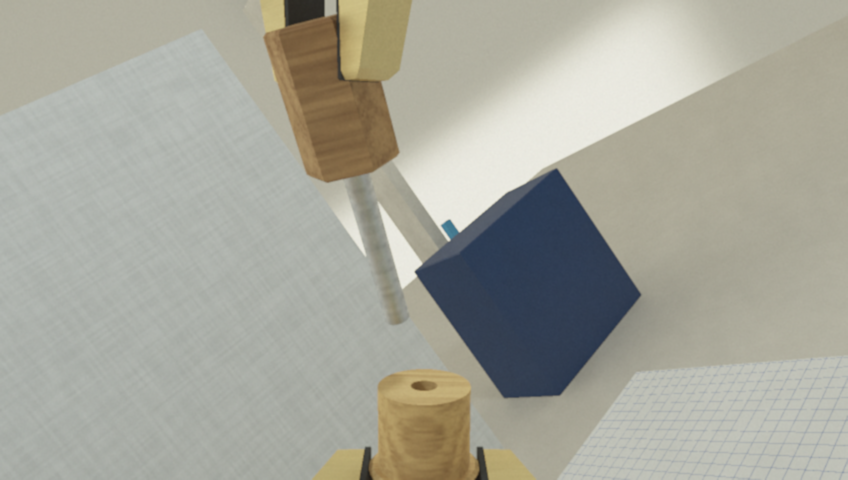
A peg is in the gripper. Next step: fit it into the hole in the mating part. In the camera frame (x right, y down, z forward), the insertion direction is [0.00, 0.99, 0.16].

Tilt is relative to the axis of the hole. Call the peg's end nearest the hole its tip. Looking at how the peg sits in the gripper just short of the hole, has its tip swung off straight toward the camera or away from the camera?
Its tip has swung 12° away from the camera.

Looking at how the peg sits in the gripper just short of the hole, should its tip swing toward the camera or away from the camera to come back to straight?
Its tip should swing 12° toward the camera.

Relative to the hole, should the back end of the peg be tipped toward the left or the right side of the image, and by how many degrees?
Toward the right side, 14 degrees

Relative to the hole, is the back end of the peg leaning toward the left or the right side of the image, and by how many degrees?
Toward the left side, 14 degrees

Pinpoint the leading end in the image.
(397, 319)

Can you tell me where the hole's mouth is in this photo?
(424, 385)

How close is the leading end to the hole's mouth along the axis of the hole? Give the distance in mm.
9.2 mm

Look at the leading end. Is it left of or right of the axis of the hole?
Left

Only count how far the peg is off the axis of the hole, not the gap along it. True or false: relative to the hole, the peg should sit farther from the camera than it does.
False

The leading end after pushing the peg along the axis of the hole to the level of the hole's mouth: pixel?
(398, 372)

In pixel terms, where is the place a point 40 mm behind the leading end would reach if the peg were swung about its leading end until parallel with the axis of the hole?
(396, 71)

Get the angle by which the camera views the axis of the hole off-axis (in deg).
68°

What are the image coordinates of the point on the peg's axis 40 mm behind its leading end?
(329, 80)

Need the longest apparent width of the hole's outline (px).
27 px

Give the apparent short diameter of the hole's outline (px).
10 px

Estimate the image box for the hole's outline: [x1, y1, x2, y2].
[410, 380, 437, 391]

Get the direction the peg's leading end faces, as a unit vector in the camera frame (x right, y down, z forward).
[0.23, 0.90, 0.37]
